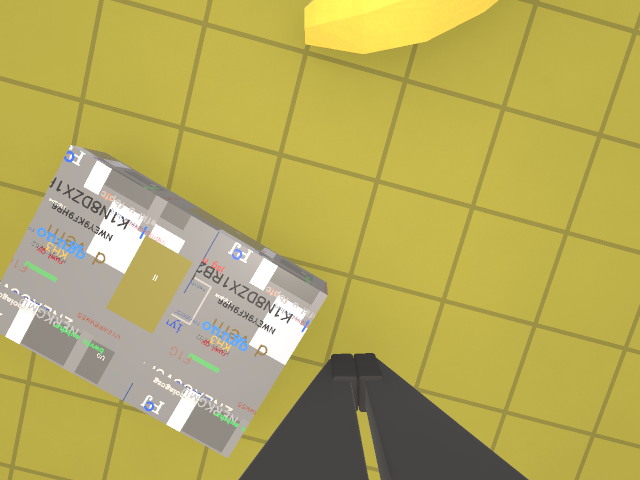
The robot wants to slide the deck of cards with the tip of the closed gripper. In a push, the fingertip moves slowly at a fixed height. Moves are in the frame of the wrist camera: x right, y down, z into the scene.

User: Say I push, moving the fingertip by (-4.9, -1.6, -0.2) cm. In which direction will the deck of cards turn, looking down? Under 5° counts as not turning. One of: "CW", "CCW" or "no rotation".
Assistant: no rotation
